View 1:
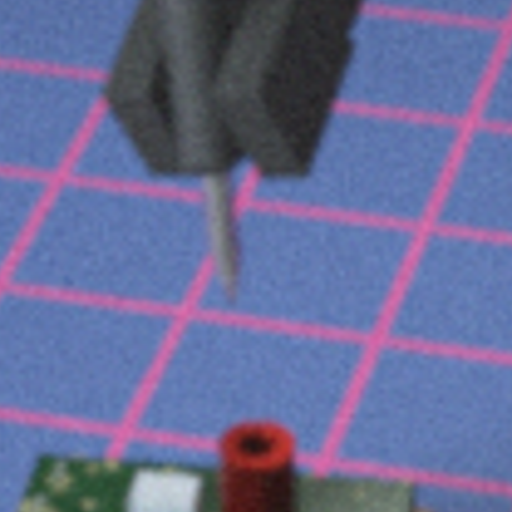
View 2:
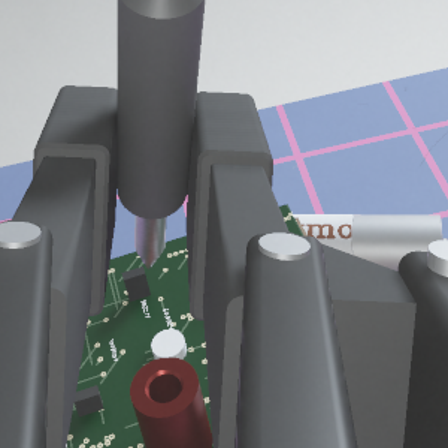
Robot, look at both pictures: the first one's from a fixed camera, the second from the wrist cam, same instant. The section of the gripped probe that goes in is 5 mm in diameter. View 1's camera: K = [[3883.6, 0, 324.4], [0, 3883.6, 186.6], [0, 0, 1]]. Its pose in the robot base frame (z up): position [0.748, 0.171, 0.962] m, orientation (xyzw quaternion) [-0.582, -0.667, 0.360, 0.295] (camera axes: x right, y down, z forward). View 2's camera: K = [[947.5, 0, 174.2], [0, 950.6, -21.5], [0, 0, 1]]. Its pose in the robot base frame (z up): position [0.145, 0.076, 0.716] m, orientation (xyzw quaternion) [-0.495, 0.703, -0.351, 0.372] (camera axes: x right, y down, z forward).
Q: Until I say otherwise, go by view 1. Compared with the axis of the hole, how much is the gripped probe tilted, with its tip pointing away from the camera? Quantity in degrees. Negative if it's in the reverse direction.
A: -20
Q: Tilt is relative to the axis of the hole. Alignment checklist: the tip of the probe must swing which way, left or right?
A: left
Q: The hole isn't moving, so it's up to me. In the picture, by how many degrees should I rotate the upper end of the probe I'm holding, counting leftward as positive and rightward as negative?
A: -4°
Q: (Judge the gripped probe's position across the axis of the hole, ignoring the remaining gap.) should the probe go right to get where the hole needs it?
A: yes
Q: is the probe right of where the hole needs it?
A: no
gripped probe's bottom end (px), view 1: (232, 303)
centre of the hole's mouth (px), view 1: (256, 443)
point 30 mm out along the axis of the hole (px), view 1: (250, 294)
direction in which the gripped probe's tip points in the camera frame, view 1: [0.12, 0.96, 0.26]
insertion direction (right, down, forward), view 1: [0.02, 0.82, 0.57]
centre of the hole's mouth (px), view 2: (164, 386)
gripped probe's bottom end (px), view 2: (148, 267)
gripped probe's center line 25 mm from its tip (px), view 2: (152, 183)
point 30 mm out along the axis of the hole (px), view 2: (131, 267)
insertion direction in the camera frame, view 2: [0.18, 0.86, 0.48]
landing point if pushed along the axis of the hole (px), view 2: (178, 378)
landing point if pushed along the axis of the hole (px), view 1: (239, 444)
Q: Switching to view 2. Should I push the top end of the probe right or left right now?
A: Left
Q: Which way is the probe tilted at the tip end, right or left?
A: Left
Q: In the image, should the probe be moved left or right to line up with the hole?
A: Left
